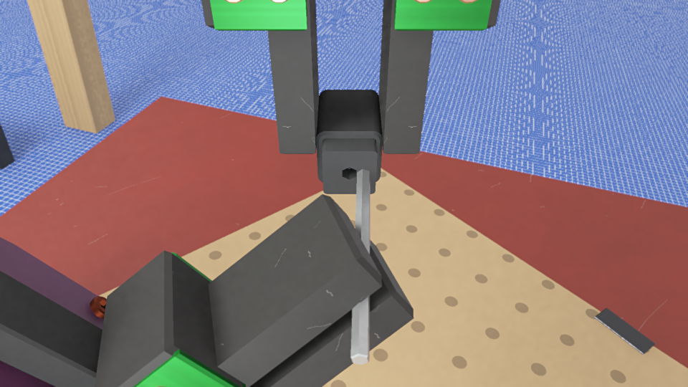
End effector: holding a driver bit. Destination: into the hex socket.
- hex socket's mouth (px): (349, 173)
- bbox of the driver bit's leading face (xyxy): [357, 168, 370, 179]
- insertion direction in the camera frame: [0.00, -0.68, 0.74]

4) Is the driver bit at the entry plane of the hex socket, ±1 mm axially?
yes
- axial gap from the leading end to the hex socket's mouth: 0.2 mm
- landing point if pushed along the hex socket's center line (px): (363, 173)
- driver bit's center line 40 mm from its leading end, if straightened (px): (370, 325)

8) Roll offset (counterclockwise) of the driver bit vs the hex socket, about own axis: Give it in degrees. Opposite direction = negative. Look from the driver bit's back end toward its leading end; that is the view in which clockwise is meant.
+10

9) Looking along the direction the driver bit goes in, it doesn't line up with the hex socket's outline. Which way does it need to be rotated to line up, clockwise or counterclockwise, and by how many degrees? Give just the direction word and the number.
clockwise 10

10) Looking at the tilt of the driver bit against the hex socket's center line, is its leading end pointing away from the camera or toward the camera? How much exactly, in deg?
away, 1 degree
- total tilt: 3 degrees
